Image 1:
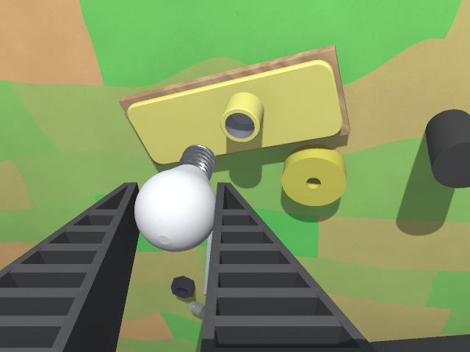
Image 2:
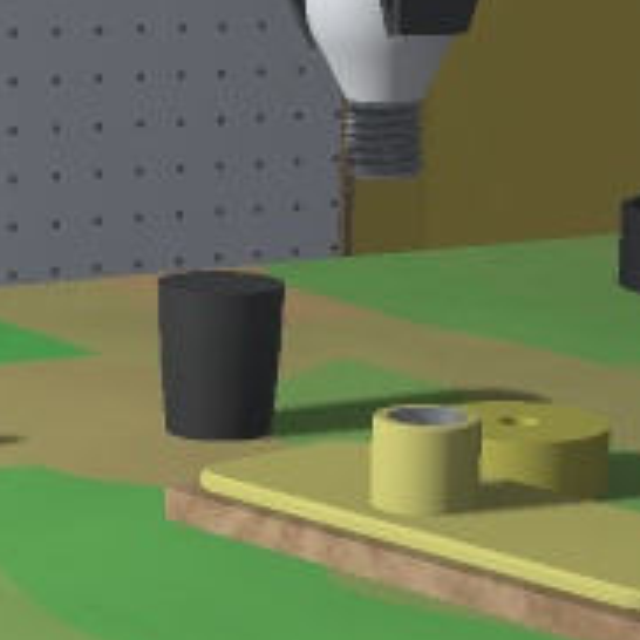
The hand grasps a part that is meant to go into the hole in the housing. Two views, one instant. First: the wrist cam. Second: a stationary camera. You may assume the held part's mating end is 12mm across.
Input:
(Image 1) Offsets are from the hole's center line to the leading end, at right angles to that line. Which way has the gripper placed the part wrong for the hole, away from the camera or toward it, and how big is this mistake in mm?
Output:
Toward the camera, 9.4 mm.
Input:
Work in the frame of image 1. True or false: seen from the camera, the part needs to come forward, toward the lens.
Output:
False
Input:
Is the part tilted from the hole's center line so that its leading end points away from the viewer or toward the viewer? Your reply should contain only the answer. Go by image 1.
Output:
Away
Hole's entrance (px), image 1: (239, 126)
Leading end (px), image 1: (200, 158)
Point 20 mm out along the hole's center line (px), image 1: (230, 153)
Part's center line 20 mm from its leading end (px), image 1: (183, 196)
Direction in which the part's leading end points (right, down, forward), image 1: [0.17, -0.62, 0.77]
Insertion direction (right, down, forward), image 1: [0.18, -0.65, 0.74]
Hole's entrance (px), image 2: (427, 416)
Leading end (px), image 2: (385, 174)
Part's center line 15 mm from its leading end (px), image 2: (384, 77)
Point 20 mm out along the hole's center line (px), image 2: (431, 294)
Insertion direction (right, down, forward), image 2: [-0.04, 0.97, 0.22]
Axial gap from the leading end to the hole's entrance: 4.07 cm
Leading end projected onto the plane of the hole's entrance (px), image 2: (378, 430)
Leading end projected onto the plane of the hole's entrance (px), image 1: (224, 100)
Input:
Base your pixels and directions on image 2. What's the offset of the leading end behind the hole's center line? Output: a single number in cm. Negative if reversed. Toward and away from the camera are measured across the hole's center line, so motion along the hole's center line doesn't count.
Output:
-1.12
